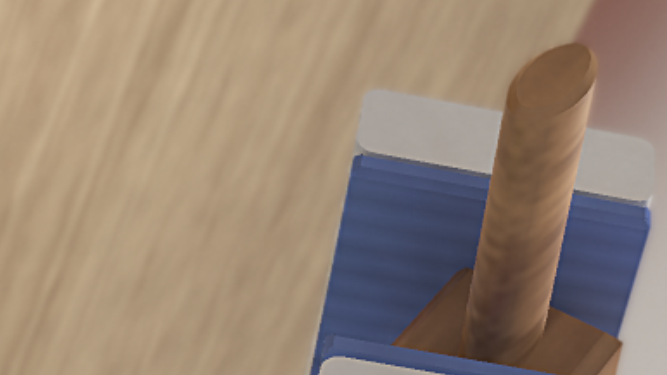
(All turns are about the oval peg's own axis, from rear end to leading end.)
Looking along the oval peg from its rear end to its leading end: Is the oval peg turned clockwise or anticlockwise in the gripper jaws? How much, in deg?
Anticlockwise, 24.9°
